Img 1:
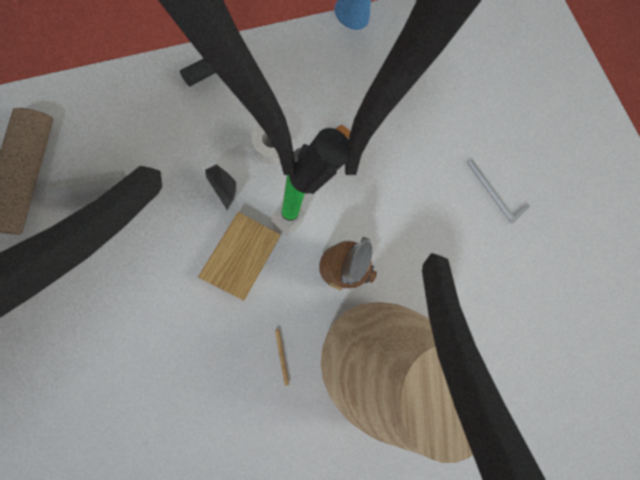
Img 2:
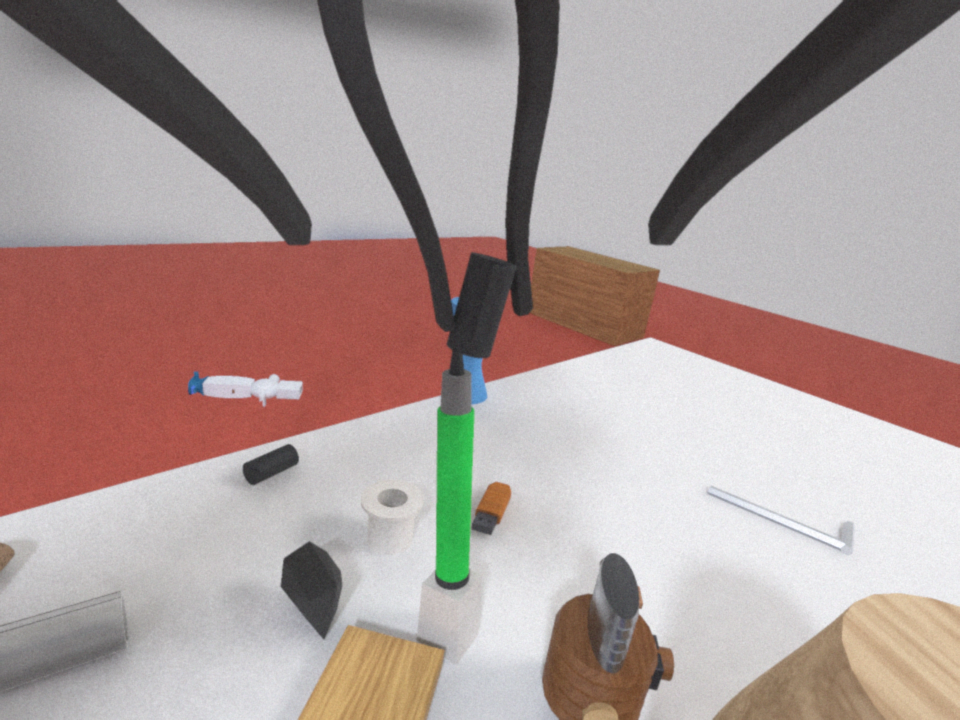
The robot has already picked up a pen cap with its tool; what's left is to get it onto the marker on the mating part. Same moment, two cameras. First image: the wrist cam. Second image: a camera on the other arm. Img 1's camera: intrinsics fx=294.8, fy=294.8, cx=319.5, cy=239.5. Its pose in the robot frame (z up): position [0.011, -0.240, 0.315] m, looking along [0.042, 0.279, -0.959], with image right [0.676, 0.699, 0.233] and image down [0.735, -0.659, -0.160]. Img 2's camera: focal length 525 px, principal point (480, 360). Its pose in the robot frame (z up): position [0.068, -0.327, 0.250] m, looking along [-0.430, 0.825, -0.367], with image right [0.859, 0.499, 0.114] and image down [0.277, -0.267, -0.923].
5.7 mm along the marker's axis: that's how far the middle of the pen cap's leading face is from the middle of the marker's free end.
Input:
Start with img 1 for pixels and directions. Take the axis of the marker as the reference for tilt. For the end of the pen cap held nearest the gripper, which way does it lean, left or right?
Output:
right
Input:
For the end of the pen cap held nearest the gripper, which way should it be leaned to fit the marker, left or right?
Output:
left
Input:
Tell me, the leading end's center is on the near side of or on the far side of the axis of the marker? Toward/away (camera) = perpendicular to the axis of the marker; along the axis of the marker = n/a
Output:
Near side
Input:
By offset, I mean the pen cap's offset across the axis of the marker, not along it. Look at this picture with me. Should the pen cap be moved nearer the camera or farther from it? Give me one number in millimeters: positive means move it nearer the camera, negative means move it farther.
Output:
-19.0 mm
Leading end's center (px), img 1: (304, 178)
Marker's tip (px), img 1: (305, 146)
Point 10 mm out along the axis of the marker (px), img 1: (308, 135)
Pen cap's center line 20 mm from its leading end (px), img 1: (322, 158)
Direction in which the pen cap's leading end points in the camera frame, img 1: [-0.40, 0.20, 0.89]
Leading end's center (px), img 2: (468, 350)
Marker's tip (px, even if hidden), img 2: (457, 348)
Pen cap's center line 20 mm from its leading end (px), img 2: (485, 290)
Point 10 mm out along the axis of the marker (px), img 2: (457, 321)
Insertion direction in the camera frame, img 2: [-0.04, 0.94, 0.33]
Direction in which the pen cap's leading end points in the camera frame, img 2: [-0.27, 0.93, 0.26]
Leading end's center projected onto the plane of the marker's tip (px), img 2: (467, 367)
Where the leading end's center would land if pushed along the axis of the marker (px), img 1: (302, 183)
